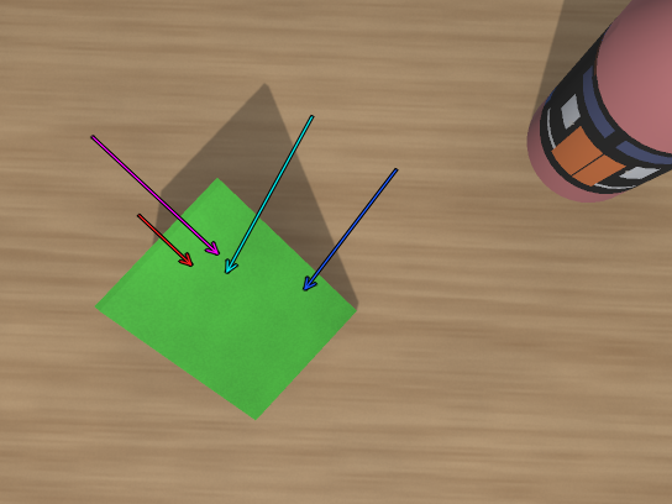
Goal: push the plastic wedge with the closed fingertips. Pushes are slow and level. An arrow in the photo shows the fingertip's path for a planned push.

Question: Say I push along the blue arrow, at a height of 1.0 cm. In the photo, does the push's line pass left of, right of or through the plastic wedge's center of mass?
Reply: Right of it

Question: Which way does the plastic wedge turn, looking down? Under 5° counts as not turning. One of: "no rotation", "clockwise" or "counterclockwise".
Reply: clockwise
